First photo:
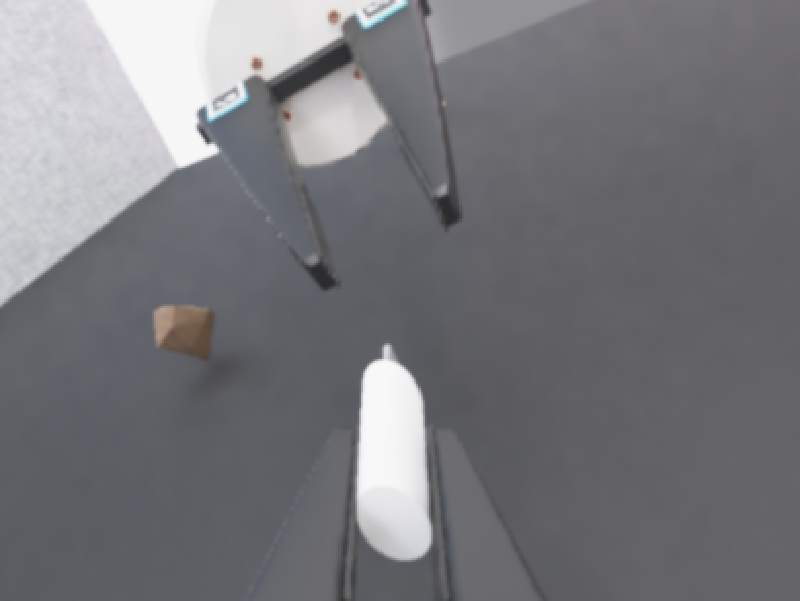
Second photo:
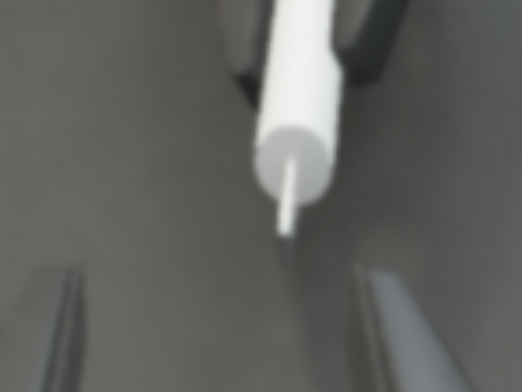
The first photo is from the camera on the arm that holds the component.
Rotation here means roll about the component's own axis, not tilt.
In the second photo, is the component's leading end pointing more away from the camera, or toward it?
toward
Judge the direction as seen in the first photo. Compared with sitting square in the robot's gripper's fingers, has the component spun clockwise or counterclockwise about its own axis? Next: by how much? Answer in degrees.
counterclockwise, 21°
